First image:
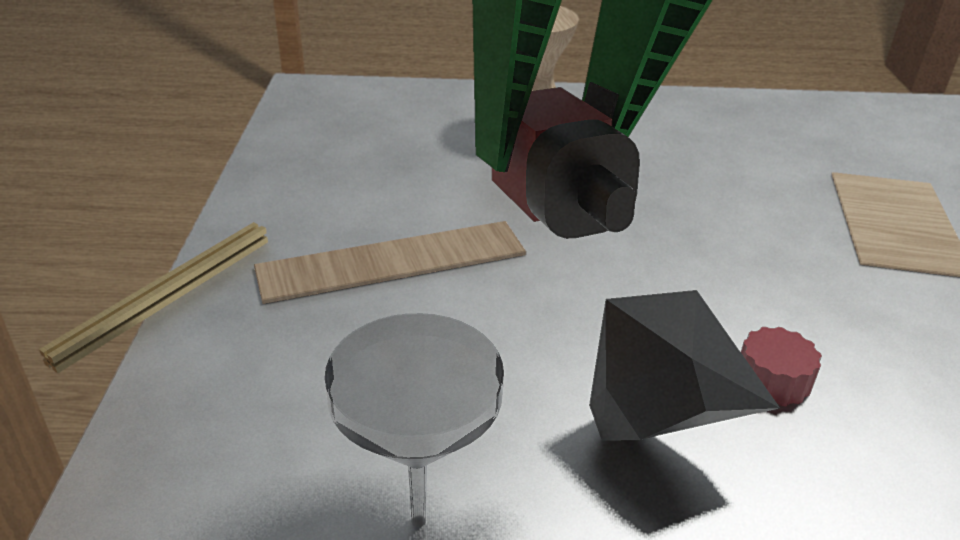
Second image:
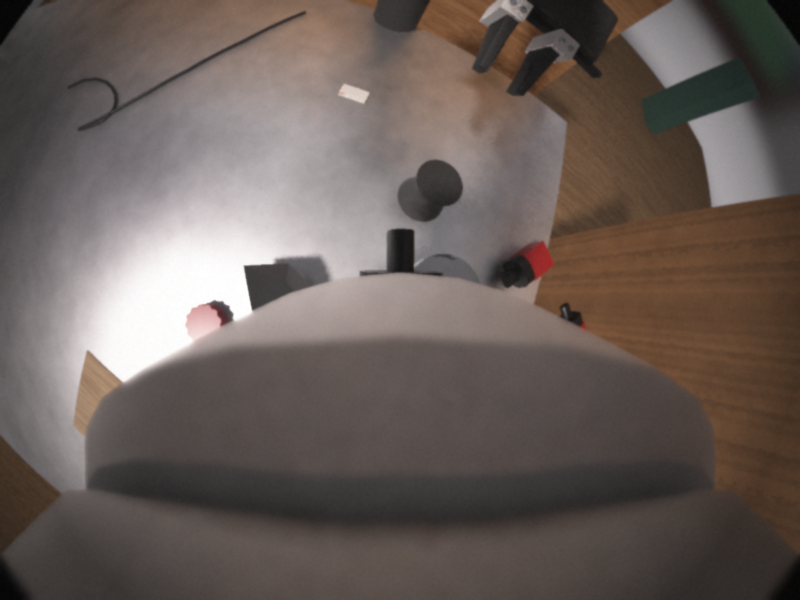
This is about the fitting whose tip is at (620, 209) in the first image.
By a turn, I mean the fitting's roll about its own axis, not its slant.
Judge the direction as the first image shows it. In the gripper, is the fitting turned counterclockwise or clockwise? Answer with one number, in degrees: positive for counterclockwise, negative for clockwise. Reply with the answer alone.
17
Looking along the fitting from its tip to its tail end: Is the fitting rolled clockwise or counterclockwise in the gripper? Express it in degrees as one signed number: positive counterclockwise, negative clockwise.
17
